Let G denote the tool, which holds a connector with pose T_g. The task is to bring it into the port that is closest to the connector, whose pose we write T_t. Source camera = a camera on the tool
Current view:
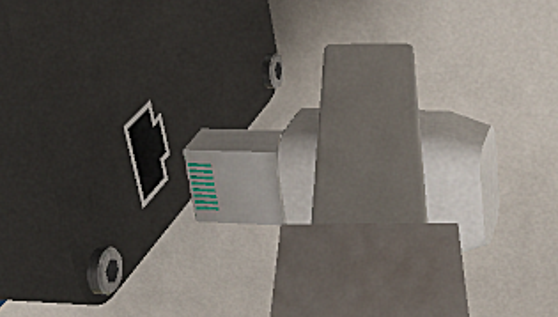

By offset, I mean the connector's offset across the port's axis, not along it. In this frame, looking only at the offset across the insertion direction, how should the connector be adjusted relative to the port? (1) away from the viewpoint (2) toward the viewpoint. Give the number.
1
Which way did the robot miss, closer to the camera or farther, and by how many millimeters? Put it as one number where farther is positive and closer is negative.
-6.4 mm
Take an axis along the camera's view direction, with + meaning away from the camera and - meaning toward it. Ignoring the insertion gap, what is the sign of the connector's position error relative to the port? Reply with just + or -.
-
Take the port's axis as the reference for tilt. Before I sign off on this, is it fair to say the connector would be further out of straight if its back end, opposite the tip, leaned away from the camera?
Yes
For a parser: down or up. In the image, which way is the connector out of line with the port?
down
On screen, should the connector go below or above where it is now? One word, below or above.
above
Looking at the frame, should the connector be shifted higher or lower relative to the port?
Higher
